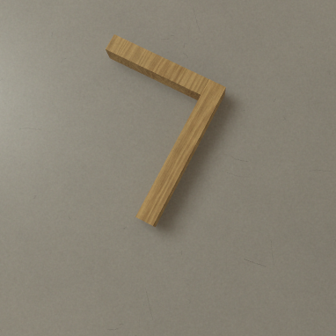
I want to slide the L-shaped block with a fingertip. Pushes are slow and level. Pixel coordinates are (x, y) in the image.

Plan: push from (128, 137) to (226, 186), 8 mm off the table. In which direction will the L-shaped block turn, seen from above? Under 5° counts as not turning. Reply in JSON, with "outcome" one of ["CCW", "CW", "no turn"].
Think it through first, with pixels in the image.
In the image, it goes mostly right.
The center of mass is at (172, 116).
The push's line passes below the center of mass.
Pushing right, below the center of mass, turns it counterclockwise.
Answer: {"outcome": "CCW"}
